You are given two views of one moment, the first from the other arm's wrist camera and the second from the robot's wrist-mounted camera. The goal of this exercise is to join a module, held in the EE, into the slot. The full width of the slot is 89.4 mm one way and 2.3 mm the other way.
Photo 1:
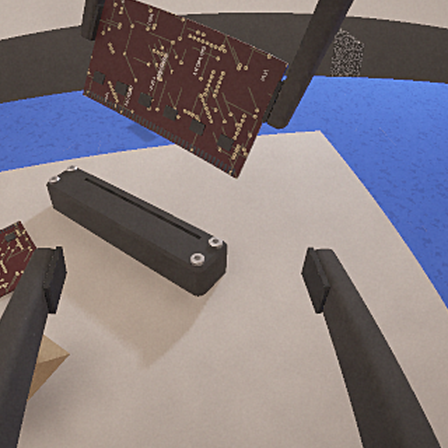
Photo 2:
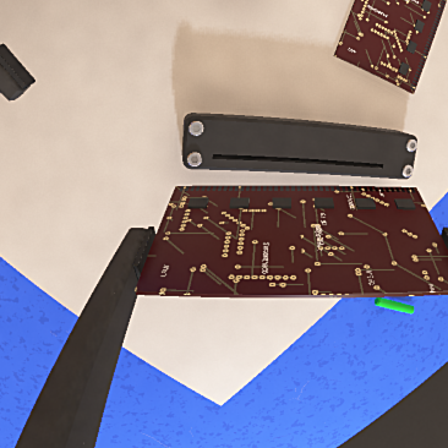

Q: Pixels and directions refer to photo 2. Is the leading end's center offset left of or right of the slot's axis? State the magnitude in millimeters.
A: 19.0 mm left

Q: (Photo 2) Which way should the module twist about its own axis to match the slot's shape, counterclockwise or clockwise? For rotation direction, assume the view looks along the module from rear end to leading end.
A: Clockwise

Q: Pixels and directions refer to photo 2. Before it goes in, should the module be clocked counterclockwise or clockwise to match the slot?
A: clockwise

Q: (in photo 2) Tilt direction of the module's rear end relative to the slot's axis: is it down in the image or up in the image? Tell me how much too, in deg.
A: 15° down

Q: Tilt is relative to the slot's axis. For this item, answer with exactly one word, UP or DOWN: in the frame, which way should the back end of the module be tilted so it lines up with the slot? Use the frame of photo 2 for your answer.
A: UP

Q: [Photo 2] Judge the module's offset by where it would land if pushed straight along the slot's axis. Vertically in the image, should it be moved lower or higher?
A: Lower

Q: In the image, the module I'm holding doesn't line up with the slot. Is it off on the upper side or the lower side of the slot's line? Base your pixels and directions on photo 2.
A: upper

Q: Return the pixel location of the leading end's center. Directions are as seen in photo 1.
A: (154, 131)

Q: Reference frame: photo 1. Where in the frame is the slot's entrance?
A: (136, 204)

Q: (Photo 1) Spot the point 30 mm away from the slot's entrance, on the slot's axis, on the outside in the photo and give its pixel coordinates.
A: (130, 159)

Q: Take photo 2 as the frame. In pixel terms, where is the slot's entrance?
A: (303, 160)

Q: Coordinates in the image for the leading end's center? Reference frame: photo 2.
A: (297, 186)

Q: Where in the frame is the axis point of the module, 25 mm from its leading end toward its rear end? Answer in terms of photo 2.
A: (300, 228)

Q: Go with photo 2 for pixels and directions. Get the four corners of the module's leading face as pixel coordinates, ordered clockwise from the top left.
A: (181, 185), (411, 186), (410, 190), (182, 189)

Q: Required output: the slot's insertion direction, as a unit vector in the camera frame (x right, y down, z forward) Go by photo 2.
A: [-0.25, -0.36, 0.90]

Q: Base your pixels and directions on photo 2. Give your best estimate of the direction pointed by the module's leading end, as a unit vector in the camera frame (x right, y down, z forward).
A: [0.01, -0.60, 0.80]

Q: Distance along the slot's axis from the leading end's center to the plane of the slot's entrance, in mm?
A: 52.2 mm

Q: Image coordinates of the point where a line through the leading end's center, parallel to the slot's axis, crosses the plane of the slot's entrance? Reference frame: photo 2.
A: (266, 159)

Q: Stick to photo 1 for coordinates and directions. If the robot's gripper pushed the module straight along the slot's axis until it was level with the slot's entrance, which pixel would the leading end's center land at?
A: (162, 218)

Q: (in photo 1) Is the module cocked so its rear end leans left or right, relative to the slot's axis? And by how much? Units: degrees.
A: 21° right

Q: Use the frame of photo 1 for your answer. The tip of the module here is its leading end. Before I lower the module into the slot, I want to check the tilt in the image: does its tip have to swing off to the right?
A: Yes
